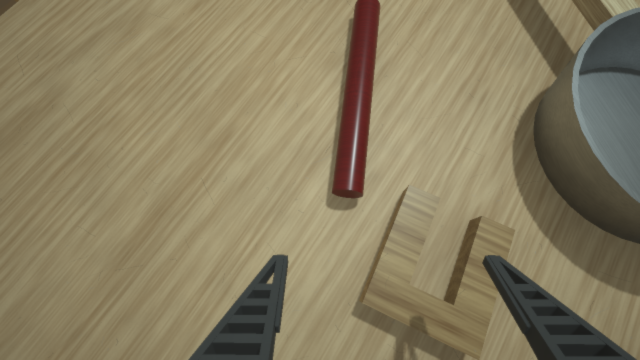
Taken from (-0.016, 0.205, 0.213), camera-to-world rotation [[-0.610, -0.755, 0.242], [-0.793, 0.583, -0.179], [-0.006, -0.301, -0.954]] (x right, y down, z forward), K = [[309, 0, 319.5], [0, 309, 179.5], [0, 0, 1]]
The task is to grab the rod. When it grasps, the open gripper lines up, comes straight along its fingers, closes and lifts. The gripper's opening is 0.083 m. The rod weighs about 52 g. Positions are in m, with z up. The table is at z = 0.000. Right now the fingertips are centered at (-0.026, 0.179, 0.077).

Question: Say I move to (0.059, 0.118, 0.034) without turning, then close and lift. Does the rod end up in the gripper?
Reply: No.

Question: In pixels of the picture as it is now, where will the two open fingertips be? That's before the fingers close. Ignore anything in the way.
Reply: (294, 99) and (420, 99)

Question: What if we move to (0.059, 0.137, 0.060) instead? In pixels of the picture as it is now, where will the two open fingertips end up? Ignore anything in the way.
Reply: (262, 91) and (409, 91)

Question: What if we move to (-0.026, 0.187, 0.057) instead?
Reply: (278, 271) and (450, 272)
